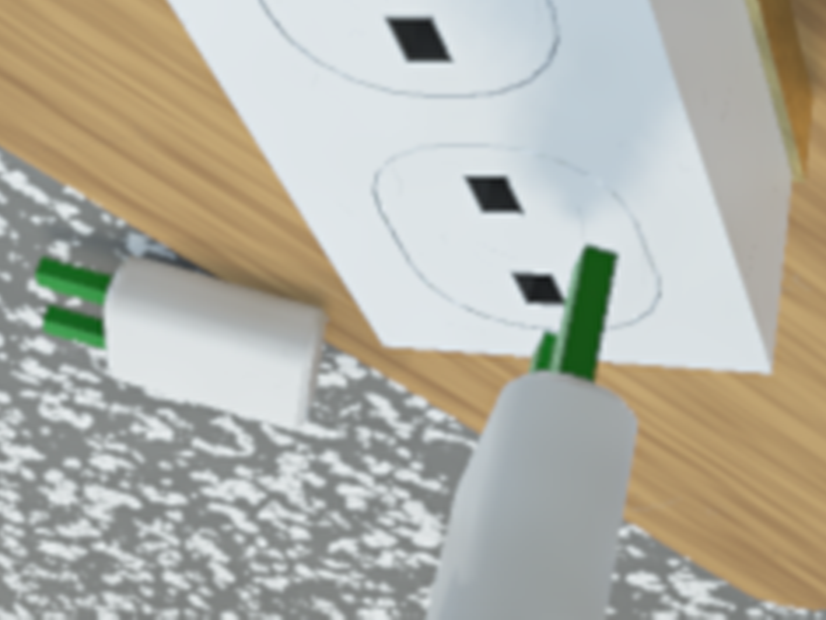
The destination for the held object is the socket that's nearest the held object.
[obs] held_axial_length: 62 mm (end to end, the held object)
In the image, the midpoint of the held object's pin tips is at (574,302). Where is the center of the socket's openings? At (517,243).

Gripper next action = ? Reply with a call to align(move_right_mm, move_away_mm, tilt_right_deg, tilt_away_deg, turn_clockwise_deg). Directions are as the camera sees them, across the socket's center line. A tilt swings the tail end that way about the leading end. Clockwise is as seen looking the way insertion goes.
align(-8.3, 15.5, 0, 0, -27)
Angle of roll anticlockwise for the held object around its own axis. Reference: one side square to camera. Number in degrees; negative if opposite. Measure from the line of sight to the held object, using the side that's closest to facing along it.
-7
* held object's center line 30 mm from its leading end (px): (518,572)
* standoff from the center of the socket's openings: 14.2 mm
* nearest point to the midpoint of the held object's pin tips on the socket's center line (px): (492,345)
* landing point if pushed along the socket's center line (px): (596,196)
